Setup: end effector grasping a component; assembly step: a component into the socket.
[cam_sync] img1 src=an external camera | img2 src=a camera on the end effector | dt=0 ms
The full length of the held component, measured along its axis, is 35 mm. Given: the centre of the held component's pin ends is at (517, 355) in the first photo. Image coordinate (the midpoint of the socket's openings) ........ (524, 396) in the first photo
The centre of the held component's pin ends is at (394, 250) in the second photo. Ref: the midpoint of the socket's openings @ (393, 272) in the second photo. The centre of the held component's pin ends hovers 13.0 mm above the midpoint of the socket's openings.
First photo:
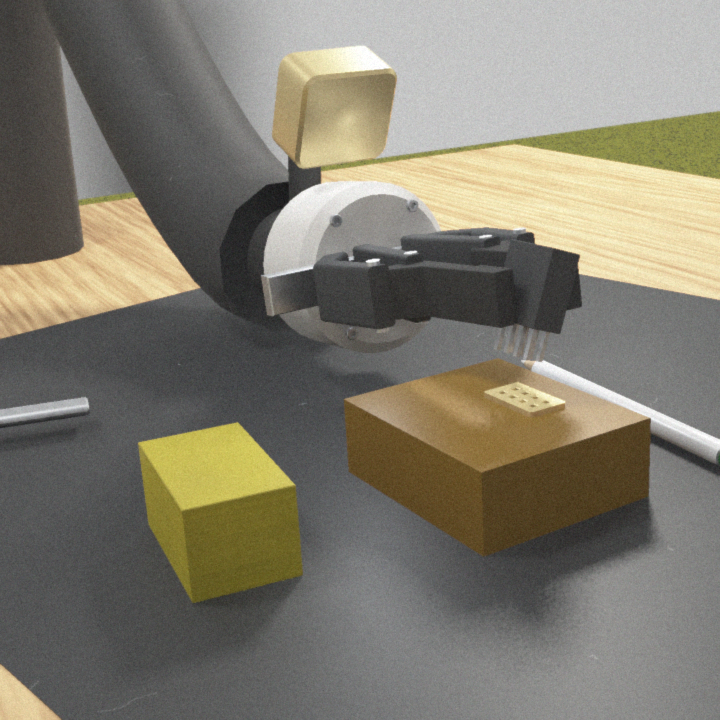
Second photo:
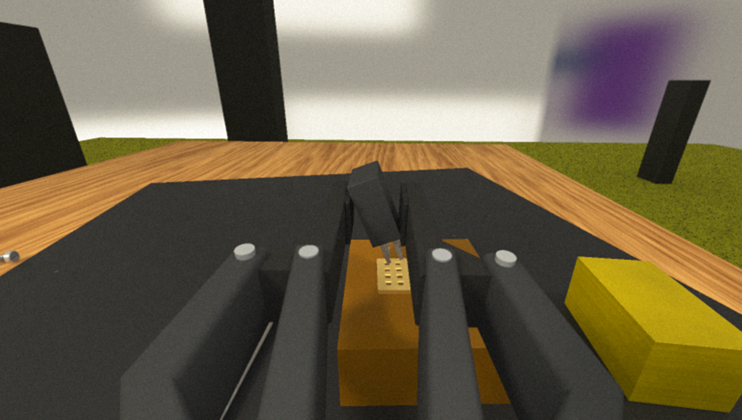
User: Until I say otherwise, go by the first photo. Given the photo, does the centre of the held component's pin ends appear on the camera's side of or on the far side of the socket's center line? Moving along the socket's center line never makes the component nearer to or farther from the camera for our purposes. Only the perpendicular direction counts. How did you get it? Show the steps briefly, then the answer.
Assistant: The first photo: lower end at (517, 355), socket at (524, 396)
The second photo: lower end at (394, 250), socket at (393, 272)
Let g be the gap along the axis, d the offset away from the first photo's camera, and s the offset to the right in the first photo
s ≈ -1.8 mm
In the first photo it looks 13.0 mm out along the axis: 0.94 g + 0.35 d = 13.0
In the second photo it looks 9.2 mm out along the axis: 0.83 g - 0.46 d + 0.31 s = 9.2
Solving: g = 13.0 mm, d = 2.2 mm
Answer: Far side
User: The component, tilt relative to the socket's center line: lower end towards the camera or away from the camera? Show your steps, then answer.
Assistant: If it were straight, the component would be seen about 71° from end-on
It's seen about 86° from end-on
Its tail end leans 86 - 71 = 15° away from the camera, so its lower end points towards the camera
Answer: Towards
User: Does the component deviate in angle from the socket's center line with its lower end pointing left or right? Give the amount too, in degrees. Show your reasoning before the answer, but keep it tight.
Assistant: Lower end at (517, 355)
30 mm back along its center line: (541, 263)
If it were straight, that would be at (516, 263)
The difference has a component of 25.0 px right
At about 3.25 px/mm, that's 25.0 / 3.25 = 7.7 mm
Its tail end leans asin(7.7 / 30) = 15° that way, so its lower end points left
Answer: 15 degrees left
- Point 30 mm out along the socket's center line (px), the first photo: (522, 306)
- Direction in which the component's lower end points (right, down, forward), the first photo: [-0.23, 0.97, 0.11]
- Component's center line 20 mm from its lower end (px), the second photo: (377, 208)
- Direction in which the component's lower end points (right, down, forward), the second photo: [0.34, 0.86, 0.38]
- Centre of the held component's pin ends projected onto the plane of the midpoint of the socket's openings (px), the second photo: (393, 276)
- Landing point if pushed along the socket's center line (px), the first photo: (518, 394)
